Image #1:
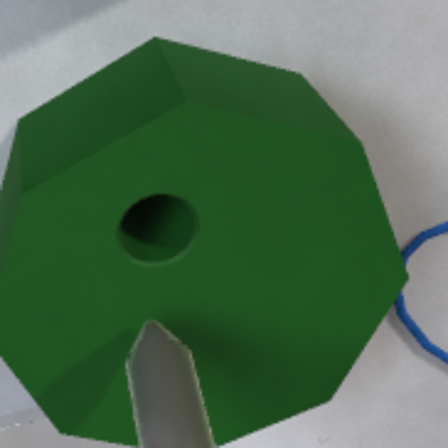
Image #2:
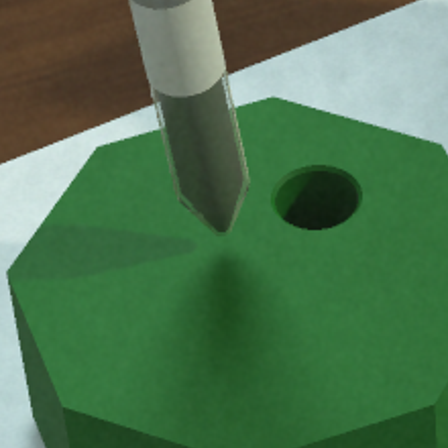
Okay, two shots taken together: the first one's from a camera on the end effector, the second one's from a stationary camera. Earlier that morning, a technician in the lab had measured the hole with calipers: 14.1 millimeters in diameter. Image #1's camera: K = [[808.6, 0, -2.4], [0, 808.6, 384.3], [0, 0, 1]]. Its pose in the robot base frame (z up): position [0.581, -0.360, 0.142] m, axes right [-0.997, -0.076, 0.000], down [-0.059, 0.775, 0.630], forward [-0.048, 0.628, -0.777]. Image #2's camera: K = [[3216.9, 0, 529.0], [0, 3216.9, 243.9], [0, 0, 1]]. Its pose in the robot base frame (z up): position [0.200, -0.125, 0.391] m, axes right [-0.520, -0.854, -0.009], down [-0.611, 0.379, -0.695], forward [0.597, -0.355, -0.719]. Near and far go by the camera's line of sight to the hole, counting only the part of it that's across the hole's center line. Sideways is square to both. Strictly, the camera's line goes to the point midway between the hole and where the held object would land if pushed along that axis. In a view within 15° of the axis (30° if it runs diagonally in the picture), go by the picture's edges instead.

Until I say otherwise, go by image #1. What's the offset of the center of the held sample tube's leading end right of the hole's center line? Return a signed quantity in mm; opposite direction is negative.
-6.0

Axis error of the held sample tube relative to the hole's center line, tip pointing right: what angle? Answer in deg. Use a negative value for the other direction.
2

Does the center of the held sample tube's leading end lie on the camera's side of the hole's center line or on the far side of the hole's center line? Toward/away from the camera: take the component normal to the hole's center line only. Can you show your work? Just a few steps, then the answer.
Image #1: tip at (150, 325), hole at (157, 231)
Image #2: tip at (222, 229), hole at (316, 197)
Let g be the gap along the axis, d the offset away from image #1's camera, and s the offset to the right in image #1
s ≈ -6.0 mm
In image #1 it looks 16.8 mm out along the axis: 0.5 g + 0.86 d + 0.03 s = 16.8
In image #2 it looks -4.1 mm out along the axis: 0.71 g - 0.54 d - 0.46 s = -4.1
Solving: g = 3.7 mm, d = 17.6 mm
So: far side

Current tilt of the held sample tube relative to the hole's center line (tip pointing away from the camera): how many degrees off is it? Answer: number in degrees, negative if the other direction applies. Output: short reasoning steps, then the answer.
If it were straight, the held sample tube would be seen about 36° from end-on
It's seen about 41° from end-on
Its tail end leans 41 - 36 = 5° away from the camera, so its tip points towards the camera
So: -5
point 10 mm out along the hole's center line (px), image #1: (166, 258)
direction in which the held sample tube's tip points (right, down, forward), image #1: [0.00, -0.69, 0.72]
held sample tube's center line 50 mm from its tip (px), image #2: (173, 14)
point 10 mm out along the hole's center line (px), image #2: (313, 154)
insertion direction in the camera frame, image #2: [0.01, 0.69, 0.72]
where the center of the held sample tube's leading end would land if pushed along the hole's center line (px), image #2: (224, 245)
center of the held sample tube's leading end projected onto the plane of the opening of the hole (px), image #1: (148, 314)

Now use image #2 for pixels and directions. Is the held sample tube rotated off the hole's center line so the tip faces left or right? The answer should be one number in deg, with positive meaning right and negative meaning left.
4

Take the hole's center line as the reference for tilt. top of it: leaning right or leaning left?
left
